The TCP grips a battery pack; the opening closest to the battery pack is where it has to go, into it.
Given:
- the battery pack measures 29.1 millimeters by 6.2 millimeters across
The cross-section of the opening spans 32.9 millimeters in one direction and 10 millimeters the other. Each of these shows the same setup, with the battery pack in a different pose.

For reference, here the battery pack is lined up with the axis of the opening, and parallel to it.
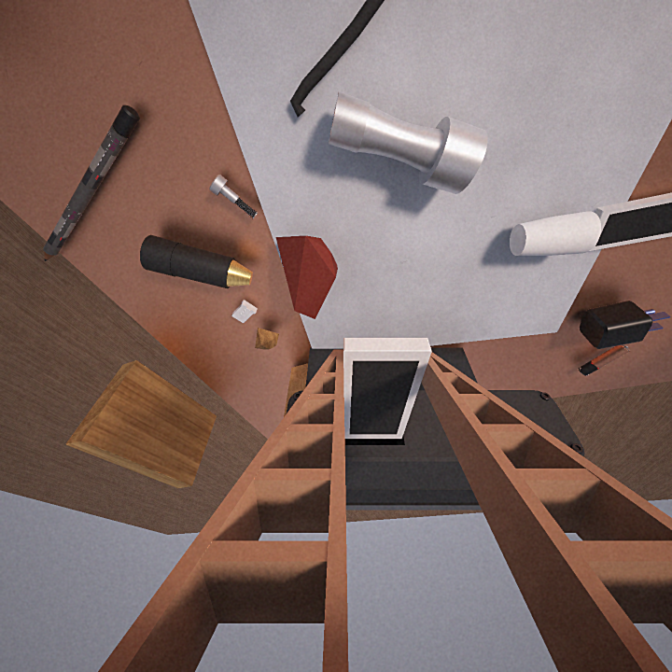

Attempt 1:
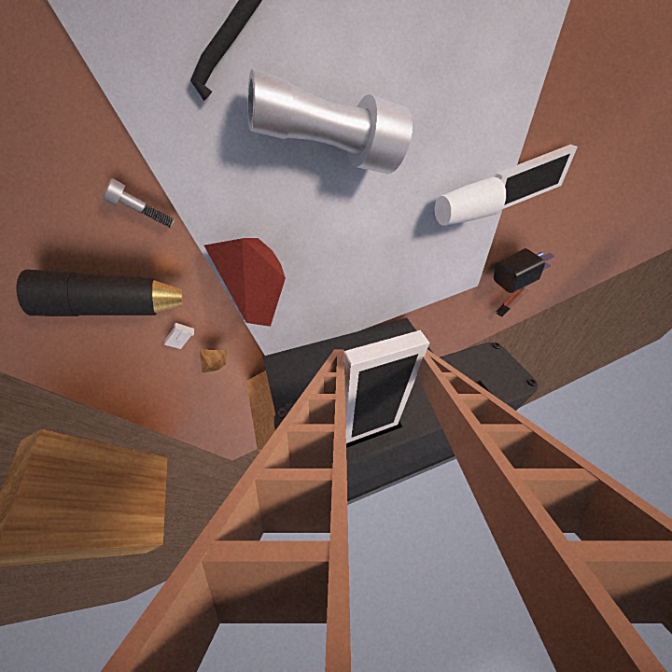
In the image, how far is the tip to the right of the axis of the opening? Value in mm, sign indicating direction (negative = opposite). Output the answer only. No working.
-0.3
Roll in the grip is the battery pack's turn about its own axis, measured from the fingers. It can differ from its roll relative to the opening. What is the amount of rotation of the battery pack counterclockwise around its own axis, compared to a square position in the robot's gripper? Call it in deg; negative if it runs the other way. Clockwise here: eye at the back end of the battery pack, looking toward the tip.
20
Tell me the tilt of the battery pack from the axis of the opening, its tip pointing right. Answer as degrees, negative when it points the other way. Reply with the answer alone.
0
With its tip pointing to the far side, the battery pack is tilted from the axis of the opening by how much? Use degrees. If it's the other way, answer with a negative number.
0
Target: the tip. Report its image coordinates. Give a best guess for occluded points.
[369, 428]
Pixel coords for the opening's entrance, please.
[369, 428]
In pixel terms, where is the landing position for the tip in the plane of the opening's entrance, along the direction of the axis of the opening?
[369, 428]

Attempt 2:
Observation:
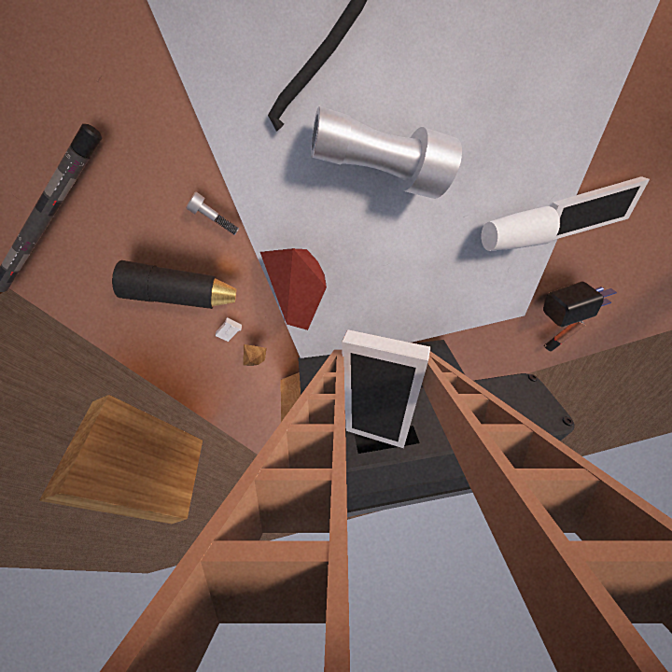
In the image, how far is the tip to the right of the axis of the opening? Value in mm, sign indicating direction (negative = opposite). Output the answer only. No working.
-6.1
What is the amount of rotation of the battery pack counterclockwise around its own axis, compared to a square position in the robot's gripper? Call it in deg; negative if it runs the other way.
-19
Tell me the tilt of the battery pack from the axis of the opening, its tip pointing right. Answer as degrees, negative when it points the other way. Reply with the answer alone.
2
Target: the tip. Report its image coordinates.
[375, 433]
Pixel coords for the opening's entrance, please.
[386, 439]
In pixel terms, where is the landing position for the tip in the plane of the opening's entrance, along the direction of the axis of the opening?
[374, 440]

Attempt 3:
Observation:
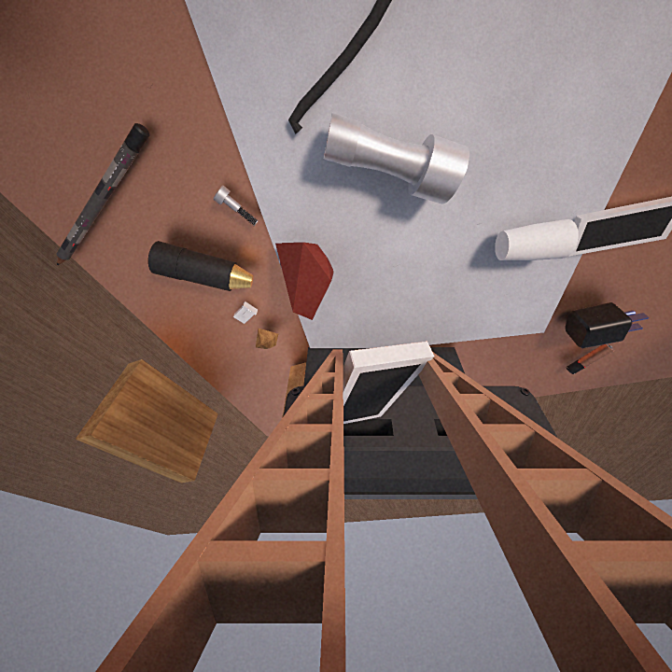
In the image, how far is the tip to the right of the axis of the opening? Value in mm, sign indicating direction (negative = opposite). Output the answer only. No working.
-5.7
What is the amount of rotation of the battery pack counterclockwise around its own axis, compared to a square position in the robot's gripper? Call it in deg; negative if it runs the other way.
14
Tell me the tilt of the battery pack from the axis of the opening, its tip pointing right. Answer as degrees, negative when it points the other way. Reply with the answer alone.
-11
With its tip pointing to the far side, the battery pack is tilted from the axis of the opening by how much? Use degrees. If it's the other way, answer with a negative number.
9
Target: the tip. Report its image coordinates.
[353, 416]
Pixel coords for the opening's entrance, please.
[363, 427]
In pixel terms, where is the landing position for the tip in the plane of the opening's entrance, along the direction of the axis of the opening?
[352, 426]
